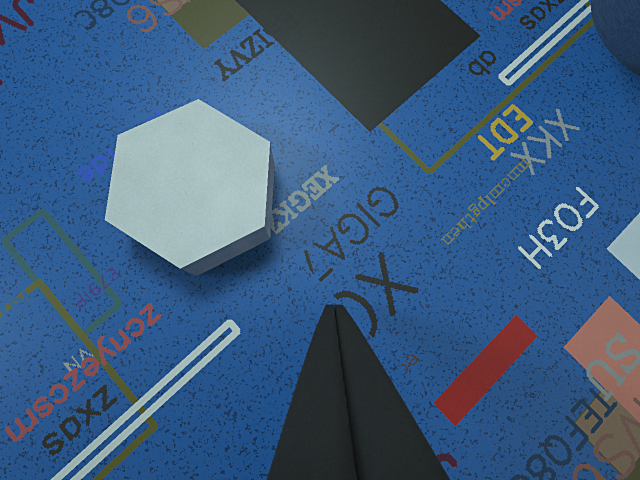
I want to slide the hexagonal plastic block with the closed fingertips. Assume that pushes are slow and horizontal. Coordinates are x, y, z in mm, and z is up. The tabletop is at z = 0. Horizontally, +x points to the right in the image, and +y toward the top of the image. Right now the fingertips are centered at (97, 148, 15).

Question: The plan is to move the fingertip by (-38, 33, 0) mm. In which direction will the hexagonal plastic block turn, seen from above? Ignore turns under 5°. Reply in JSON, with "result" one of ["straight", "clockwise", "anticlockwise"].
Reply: {"result": "straight"}

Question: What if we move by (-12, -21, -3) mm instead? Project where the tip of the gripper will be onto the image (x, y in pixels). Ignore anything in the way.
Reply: (301, 367)

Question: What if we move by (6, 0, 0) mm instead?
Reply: (349, 308)

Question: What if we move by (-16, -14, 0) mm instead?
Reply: (290, 346)

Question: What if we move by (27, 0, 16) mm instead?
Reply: (415, 306)
